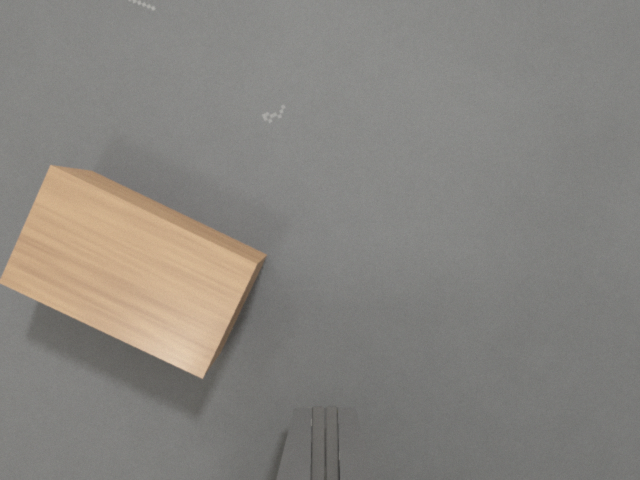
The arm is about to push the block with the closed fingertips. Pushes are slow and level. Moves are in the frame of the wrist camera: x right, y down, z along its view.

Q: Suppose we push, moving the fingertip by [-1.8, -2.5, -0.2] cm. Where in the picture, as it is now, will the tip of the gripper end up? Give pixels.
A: [231, 291]

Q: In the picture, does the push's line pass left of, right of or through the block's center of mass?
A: Right of it

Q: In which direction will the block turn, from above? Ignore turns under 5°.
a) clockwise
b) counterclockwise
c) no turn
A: b
